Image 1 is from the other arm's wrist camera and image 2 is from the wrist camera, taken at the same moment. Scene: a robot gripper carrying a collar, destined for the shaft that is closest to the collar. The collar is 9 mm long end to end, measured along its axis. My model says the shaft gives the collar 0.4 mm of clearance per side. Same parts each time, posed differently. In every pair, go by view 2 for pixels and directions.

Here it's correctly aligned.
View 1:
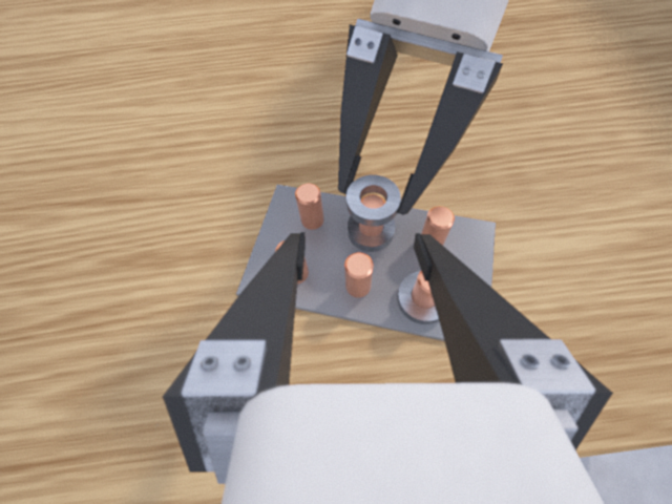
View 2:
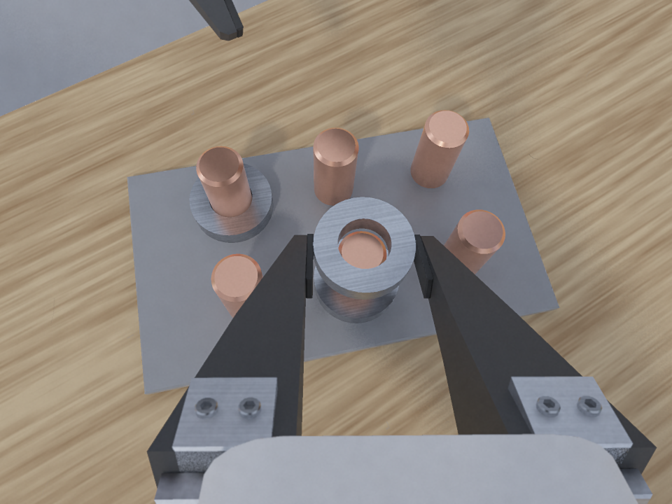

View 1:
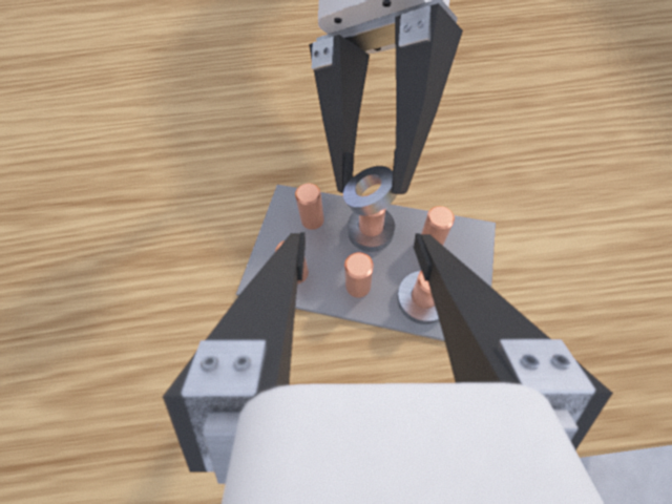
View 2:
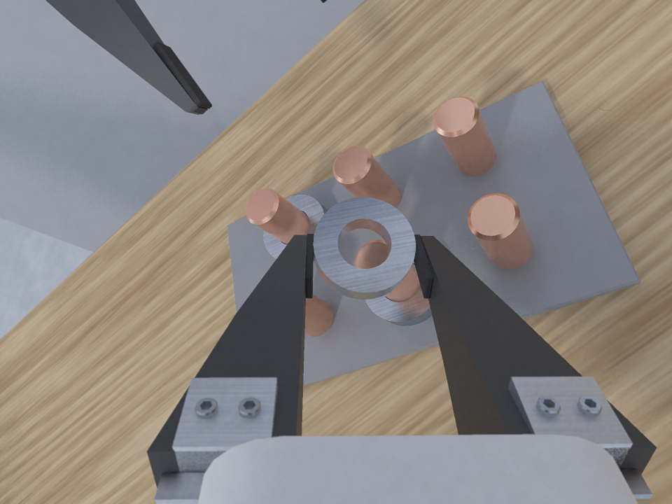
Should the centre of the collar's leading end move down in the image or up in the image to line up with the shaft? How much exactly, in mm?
0 mm

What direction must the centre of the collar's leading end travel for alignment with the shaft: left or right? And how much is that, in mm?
0 mm
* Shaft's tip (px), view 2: (374, 260)
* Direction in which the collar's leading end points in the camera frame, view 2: [-0.03, 0.35, 0.94]
